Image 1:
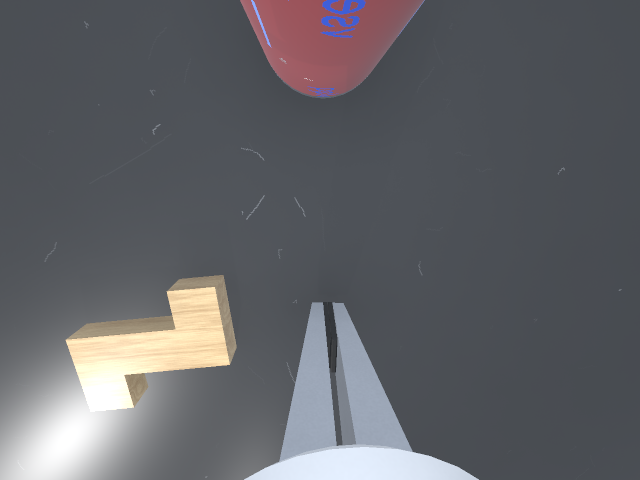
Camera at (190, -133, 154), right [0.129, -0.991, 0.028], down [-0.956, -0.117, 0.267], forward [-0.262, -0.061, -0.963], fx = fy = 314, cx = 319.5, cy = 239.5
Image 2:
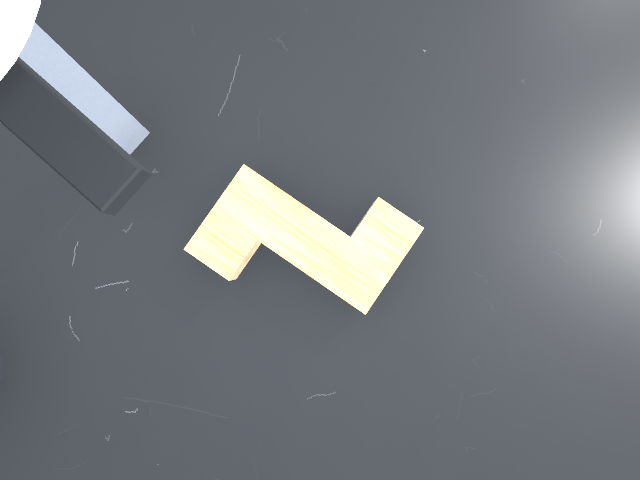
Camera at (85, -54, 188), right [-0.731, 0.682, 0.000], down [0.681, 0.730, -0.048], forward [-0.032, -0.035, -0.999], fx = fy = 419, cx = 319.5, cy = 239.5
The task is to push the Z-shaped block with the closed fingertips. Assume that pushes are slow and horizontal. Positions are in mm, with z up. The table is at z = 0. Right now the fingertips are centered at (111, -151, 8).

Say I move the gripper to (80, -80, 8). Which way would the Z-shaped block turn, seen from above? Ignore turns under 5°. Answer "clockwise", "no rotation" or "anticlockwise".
clockwise
